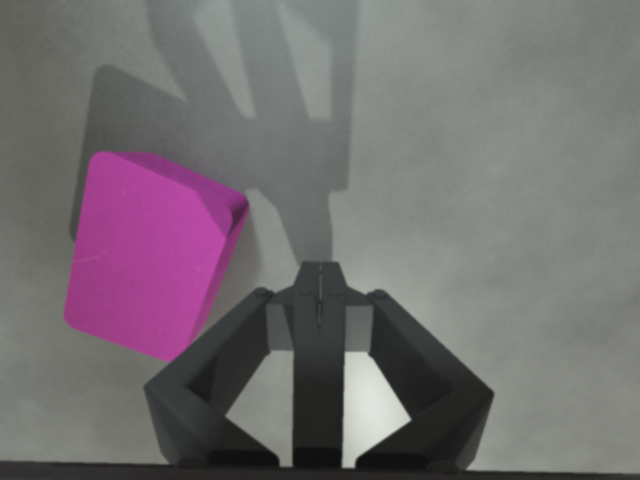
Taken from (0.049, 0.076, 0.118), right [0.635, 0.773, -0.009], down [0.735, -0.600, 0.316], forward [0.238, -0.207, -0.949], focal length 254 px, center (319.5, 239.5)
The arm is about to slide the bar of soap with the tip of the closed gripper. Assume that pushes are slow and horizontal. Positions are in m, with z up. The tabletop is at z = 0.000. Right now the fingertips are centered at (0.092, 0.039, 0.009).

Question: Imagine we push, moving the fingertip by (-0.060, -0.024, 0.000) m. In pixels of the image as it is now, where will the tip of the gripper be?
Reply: (191, 215)

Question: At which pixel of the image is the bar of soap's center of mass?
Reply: (160, 260)

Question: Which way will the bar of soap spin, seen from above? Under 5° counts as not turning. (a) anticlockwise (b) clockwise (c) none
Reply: a
